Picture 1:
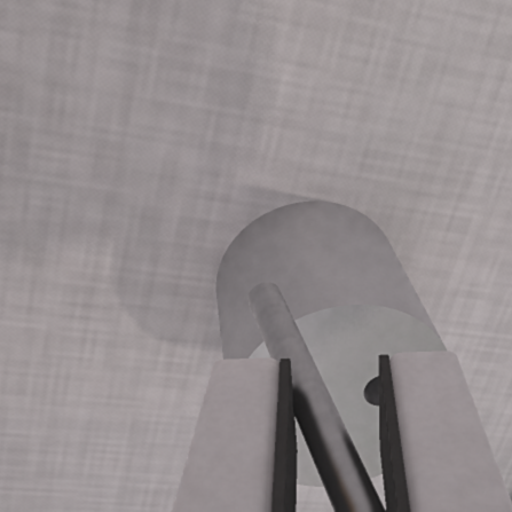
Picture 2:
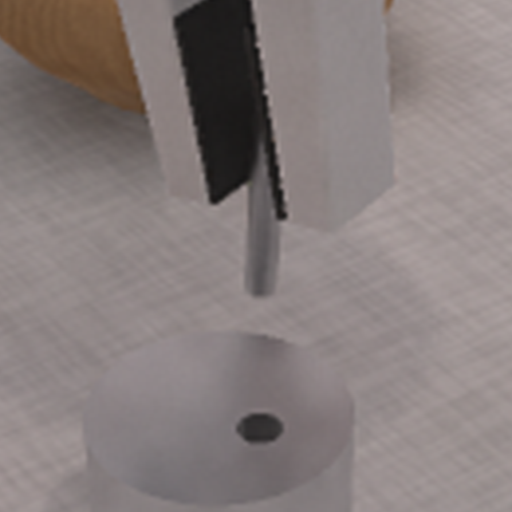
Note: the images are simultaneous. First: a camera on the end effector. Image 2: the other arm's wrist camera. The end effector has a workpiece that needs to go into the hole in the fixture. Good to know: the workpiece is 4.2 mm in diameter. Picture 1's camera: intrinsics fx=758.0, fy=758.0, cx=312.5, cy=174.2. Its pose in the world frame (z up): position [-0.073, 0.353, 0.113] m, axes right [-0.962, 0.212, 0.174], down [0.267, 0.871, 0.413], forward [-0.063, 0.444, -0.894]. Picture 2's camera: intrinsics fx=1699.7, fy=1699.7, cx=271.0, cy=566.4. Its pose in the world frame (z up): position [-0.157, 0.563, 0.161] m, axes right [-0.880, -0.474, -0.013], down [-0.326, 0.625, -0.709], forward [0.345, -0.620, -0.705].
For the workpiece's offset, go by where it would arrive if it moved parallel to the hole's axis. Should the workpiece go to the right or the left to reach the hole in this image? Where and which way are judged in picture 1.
The right
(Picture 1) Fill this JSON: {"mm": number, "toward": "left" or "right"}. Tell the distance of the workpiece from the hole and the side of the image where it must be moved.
{"mm": 11.4, "toward": "right"}
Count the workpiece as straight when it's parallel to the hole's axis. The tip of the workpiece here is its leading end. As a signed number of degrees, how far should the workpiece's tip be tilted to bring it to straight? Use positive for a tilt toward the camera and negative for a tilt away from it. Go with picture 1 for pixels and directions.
-6°
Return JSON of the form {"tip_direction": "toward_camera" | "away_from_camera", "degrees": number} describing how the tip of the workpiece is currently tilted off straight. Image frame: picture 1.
{"tip_direction": "toward_camera", "degrees": 6}
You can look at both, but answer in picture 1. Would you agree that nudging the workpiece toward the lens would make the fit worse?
Yes
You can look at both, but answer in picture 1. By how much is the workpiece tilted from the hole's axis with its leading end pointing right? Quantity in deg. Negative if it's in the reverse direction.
-7
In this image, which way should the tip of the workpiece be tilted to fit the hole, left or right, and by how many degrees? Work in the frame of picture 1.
Right, 7 degrees
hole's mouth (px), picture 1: [382, 390]
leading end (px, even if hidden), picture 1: [262, 293]
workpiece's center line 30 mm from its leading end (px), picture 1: [348, 485]
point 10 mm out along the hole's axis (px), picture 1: [402, 441]
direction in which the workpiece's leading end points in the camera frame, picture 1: [-0.32, -0.46, 0.83]
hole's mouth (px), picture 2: [259, 428]
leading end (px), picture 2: [260, 288]
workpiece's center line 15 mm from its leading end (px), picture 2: [266, 199]
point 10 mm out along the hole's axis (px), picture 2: [258, 360]
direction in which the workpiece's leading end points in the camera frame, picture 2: [-0.05, 0.59, 0.81]
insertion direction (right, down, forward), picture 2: [0.01, 0.71, 0.71]
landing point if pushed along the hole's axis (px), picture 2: [260, 299]
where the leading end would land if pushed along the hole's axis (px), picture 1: [261, 286]
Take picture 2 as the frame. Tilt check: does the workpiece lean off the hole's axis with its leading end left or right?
left
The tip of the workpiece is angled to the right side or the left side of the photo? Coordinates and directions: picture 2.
It is angled to the left side.
